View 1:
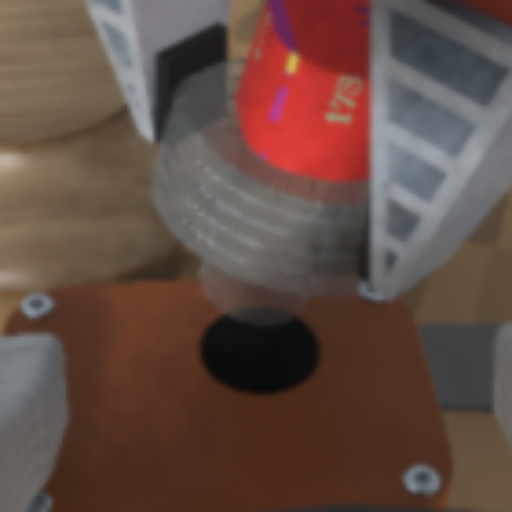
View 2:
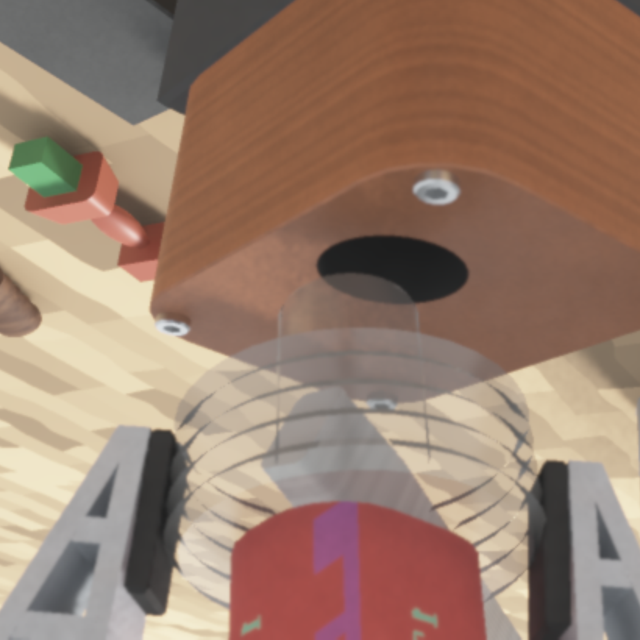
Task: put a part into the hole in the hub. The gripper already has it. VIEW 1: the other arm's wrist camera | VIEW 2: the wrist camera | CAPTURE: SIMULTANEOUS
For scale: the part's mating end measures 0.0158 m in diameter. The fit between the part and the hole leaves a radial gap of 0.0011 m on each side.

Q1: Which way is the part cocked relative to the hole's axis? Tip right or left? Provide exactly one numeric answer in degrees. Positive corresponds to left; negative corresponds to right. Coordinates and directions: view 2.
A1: 6

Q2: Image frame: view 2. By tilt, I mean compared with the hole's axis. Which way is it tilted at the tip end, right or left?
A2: left

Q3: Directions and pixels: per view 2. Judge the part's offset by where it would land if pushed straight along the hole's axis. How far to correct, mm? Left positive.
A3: -4.7 mm

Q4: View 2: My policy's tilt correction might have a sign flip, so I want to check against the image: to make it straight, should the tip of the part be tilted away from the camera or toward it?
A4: The tip should be tilted toward the camera.

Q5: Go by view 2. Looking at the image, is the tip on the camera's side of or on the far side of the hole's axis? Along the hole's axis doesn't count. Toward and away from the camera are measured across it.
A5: camera's side

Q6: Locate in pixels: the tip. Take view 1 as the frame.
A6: (250, 290)

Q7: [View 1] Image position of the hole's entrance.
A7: (259, 349)

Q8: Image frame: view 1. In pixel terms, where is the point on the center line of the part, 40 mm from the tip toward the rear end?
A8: (334, 54)

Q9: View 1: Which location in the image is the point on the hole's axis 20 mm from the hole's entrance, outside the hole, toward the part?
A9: (265, 247)

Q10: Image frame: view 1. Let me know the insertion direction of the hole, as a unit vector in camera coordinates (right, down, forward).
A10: [-0.02, 0.72, 0.69]

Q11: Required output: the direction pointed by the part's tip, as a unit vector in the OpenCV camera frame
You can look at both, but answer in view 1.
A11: [-0.25, 0.75, 0.61]

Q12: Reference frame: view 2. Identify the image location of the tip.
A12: (348, 315)

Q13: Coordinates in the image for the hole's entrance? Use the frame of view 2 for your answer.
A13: (392, 271)

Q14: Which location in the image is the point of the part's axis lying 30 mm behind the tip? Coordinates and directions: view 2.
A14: (356, 571)

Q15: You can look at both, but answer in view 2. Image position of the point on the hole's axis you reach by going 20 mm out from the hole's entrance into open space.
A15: (381, 436)

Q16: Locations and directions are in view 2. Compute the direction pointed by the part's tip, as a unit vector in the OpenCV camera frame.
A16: [-0.02, -0.72, 0.70]

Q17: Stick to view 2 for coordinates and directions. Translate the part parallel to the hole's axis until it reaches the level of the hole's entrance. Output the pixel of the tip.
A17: (353, 259)

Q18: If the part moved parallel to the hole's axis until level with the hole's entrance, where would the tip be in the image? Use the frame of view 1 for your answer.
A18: (249, 324)
